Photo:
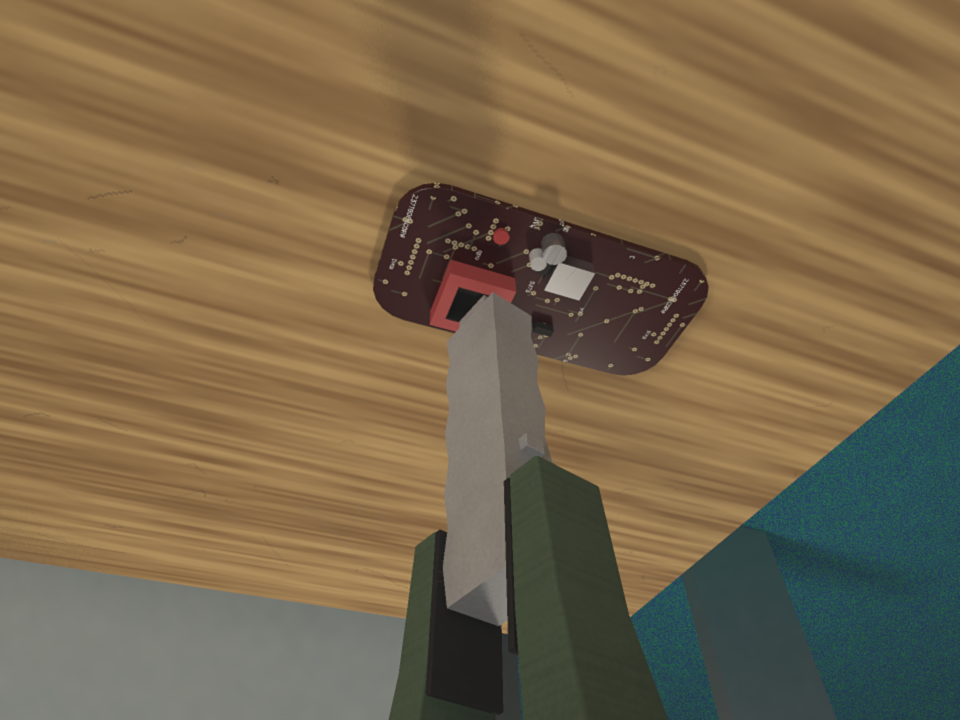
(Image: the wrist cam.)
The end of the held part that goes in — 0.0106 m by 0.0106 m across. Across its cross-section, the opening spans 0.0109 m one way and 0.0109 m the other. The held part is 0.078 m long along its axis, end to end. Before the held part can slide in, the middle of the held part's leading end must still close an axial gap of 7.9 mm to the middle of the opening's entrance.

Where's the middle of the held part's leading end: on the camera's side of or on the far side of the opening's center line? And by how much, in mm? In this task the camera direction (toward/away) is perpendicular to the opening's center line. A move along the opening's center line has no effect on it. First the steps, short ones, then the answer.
Leading end at [487, 316], opening at [472, 308]
Gap along the axis ≈ 7.9 mm
Pushed straight in, it lands at [487, 298]
Its miss has a component of 10.3 px towards the camera
Scale that way ≈ 2.87 px/mm
Offset = 10.3 / 2.87 = 3.6 mm
Answer: 3.6 mm to the camera's side
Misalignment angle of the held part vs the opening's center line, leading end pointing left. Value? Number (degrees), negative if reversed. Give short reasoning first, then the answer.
Leading end at [487, 316]
50 mm back along its center line: [497, 465]
If it were straight, that would be at [494, 473]
The difference has a component of 3.1 px right
At about 4.9 px/mm, that's 3.1 / 4.9 = 0.6 mm
Its tail end leans asin(0.6 / 50) = 1° that way, so its leading end points left
Answer: 1
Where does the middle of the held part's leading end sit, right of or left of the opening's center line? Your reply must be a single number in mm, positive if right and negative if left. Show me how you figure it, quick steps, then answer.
Leading end at [487, 316], opening at [472, 308]
Gap along the axis ≈ 7.9 mm
Pushed straight in, it lands at [487, 298]
Its miss has a component of 15.2 px right
Scale that way ≈ 3.67 px/mm
Offset = 15.2 / 3.67 = 4.1 mm
Answer: 4.1
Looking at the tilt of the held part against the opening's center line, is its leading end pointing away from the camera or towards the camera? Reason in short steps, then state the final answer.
If it were straight, the held part would be seen about 40° from end-on
It's seen about 37° from end-on
Its tail end leans 40 - 37 = 3° towards the camera, so its leading end points away from the camera
Answer: Away
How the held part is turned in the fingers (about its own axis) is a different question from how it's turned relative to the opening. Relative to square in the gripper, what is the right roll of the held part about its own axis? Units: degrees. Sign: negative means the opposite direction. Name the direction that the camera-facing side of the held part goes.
0
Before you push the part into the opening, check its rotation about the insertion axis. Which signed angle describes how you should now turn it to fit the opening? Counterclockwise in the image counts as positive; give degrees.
+17°
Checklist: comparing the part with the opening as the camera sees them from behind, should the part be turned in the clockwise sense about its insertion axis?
No
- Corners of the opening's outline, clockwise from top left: [459, 288], [497, 299], [483, 327], [447, 318]
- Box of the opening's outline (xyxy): [447, 288, 497, 327]
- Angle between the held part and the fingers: 3 deg
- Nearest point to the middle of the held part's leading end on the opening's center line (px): [472, 327]
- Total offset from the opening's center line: 5.5 mm
